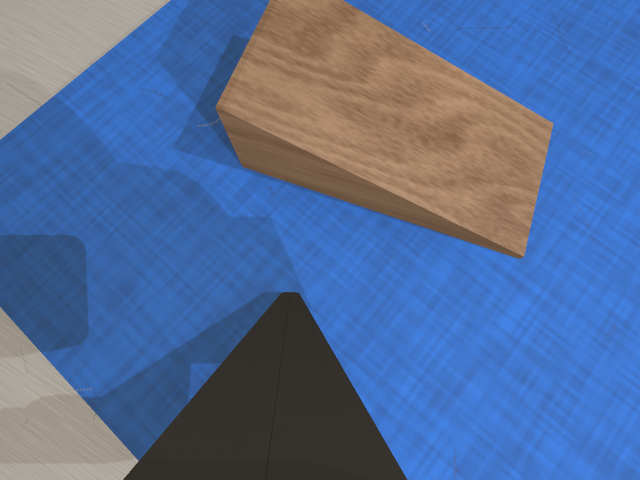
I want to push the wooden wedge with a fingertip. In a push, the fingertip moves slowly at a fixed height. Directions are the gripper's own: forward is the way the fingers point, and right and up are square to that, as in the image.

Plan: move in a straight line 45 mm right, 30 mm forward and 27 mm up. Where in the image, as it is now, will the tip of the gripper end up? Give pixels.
(434, 172)

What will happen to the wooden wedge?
It slides, and turns counterclockwise by about 20° (seen from above).
